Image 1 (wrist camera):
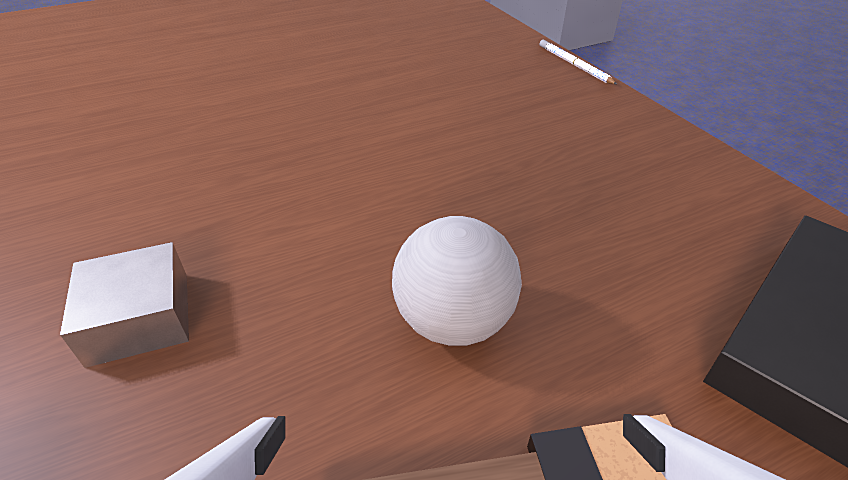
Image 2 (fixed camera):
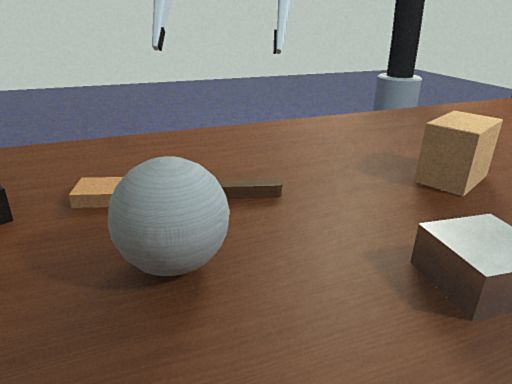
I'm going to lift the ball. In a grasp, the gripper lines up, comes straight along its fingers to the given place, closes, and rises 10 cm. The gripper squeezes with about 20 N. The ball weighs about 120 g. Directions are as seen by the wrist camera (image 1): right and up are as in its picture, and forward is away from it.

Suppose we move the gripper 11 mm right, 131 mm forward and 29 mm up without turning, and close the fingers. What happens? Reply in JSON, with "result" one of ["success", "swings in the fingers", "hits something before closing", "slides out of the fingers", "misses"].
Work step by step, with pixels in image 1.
Open fingertips: (372, 284) and (551, 283)
Their height above the table: 53 mm
Way in: clear.
The fingers overlap it by 12 mm from their tips.
They meet a corner or a slope.
That's too steep for friction to hold.
Answer: {"result": "slides out of the fingers"}

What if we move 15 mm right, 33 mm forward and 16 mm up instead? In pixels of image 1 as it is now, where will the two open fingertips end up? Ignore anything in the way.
(354, 345) and (629, 344)

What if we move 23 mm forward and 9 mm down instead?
(304, 429) and (596, 428)

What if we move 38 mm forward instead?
(313, 388) and (582, 387)

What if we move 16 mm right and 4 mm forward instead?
(346, 422) and (674, 420)

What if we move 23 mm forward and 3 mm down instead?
(304, 412) and (596, 410)

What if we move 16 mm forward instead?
(299, 408) and (602, 406)

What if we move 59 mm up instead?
(285, 216) and (622, 215)
